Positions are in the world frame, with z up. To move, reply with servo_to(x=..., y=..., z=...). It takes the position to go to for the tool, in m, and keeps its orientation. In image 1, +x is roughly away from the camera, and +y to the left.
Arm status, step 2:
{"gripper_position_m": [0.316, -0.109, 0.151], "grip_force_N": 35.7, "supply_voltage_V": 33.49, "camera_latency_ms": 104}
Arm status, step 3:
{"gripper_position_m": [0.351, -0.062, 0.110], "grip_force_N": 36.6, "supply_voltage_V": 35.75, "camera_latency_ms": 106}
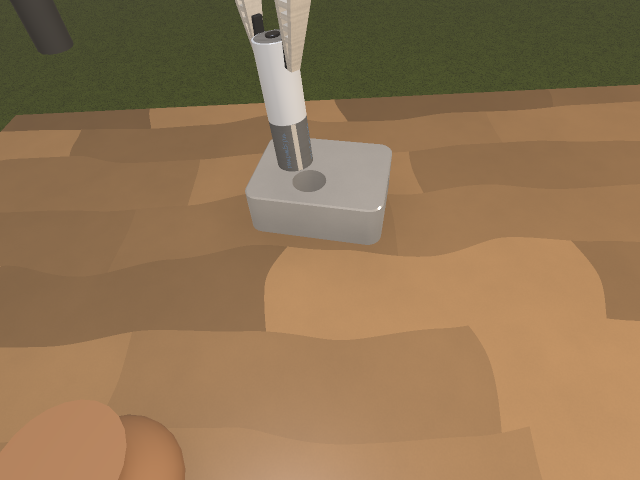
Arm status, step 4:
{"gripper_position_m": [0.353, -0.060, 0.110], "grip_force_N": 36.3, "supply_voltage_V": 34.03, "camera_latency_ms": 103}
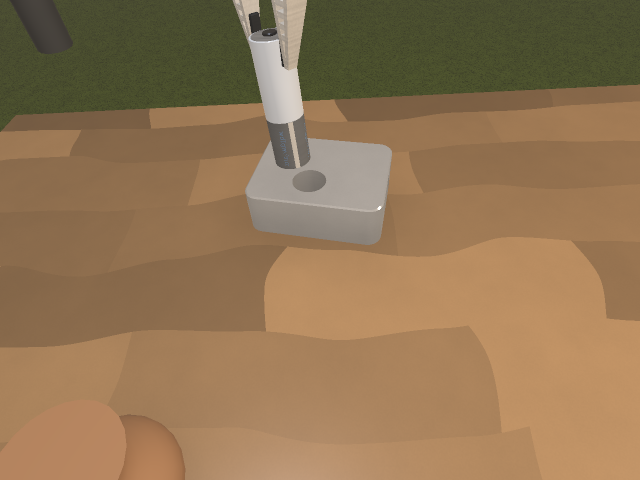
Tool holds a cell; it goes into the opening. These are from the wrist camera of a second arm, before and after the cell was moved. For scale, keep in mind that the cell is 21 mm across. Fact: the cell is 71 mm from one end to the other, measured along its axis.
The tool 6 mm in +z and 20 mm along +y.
servo_to(x=0.353, y=-0.040, z=0.116)

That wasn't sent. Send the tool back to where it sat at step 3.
servo_to(x=0.351, y=-0.062, z=0.110)
